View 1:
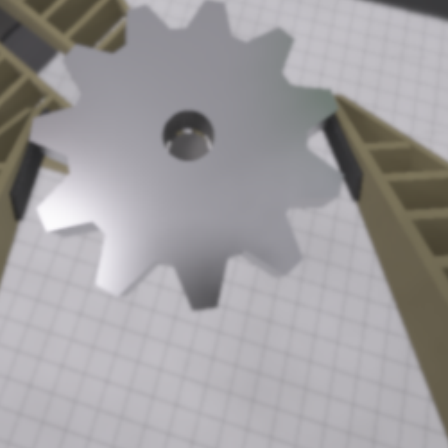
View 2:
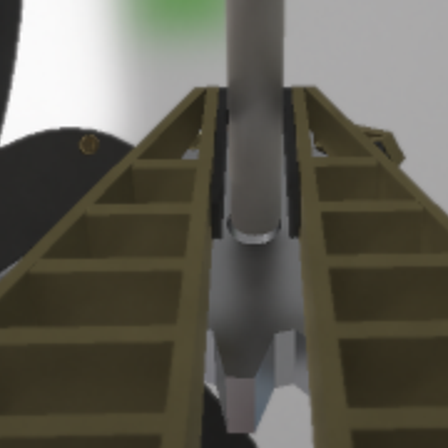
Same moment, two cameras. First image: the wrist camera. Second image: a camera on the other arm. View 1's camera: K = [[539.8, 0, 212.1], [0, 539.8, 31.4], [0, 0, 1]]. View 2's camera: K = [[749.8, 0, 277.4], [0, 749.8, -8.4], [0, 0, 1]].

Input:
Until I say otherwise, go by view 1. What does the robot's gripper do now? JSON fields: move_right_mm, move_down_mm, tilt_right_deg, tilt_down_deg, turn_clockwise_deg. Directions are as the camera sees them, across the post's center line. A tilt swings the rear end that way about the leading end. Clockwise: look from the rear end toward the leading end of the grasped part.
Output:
{"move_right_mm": 0.0, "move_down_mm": -0.4, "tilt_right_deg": 0, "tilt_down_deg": 0, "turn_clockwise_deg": 0}
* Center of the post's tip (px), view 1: (188, 152)
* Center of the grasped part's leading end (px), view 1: (189, 152)
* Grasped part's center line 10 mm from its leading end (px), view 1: (188, 138)
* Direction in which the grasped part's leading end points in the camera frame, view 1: [-0.03, 0.43, 0.90]
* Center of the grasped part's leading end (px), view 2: (254, 222)
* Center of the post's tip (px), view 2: (255, 216)
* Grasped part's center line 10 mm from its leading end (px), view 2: (254, 265)
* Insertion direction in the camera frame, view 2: [0.01, -0.87, -0.50]
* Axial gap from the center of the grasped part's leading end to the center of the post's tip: 1.7 mm
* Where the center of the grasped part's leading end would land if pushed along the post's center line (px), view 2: (254, 215)
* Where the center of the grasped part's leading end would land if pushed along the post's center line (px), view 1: (189, 154)
